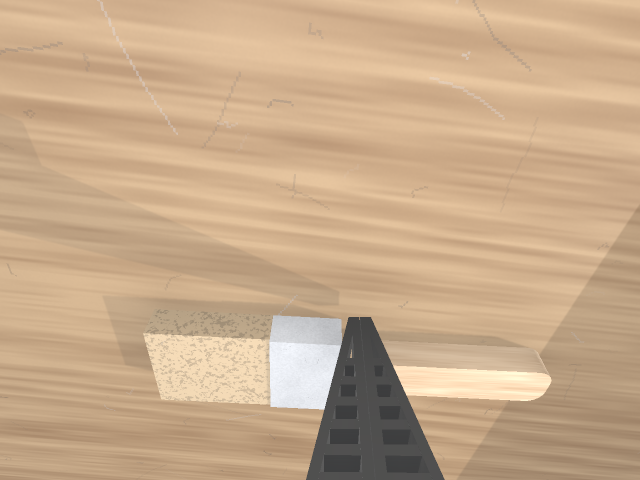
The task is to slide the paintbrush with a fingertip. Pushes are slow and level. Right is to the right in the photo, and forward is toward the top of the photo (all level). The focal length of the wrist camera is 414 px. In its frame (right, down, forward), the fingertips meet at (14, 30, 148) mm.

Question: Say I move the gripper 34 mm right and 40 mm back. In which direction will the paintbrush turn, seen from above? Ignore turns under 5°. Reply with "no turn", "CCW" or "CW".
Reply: CW

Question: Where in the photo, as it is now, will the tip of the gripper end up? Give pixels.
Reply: (436, 392)
